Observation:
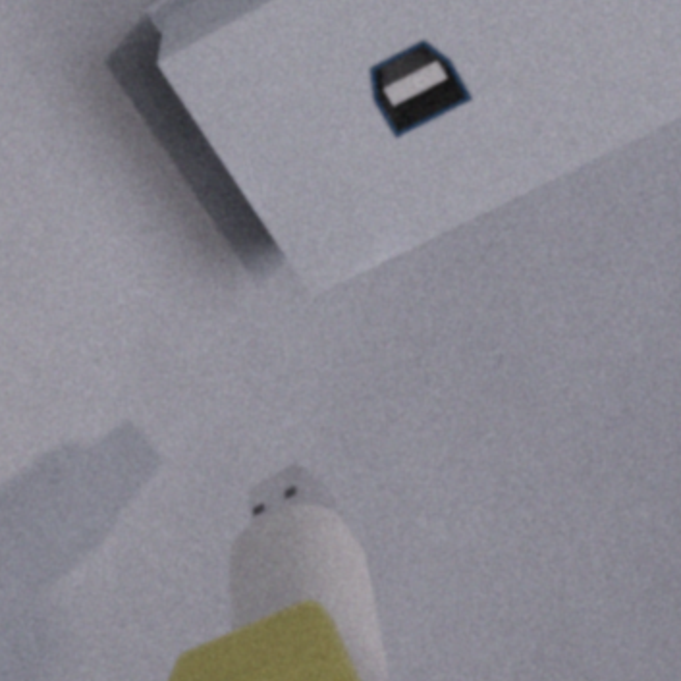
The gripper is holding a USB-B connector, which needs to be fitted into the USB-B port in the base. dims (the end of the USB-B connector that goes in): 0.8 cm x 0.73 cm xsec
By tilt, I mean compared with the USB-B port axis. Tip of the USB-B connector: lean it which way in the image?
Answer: Right
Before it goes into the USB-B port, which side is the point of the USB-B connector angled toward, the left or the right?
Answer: It's angled toward the left.
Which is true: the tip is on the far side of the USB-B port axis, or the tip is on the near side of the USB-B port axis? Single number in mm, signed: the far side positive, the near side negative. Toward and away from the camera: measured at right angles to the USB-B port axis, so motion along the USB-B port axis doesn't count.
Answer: 29.7
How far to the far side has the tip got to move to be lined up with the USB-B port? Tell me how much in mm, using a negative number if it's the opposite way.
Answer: -29.7
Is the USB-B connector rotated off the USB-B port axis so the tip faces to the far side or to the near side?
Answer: Far side
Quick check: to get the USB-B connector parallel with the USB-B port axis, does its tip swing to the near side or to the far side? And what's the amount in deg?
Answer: Near side, 9.8°
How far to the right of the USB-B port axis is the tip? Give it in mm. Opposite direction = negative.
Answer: -14.9
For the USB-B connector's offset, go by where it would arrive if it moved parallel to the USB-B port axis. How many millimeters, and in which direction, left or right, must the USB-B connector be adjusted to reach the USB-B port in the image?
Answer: 14.9 mm, right
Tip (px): (290, 501)
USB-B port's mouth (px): (415, 86)
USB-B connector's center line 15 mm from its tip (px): (299, 578)
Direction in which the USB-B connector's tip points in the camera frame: [-0.06, -0.39, 0.92]
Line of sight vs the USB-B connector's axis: 28.4°
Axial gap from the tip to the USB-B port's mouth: 32.5 mm
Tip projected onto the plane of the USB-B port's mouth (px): (292, 328)
